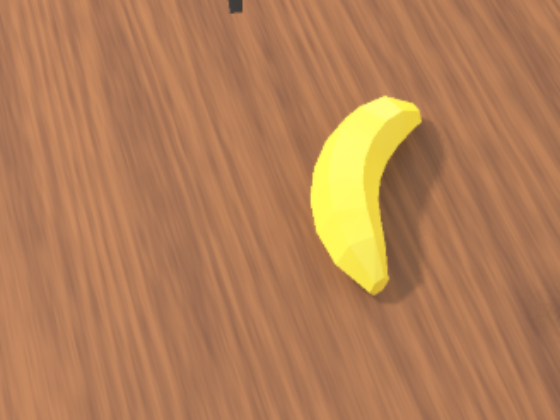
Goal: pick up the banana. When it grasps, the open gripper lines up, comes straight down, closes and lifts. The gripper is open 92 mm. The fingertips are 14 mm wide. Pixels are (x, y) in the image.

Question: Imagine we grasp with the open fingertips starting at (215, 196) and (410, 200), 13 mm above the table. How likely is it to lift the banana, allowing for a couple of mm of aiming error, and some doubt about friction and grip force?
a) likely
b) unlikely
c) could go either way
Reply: c
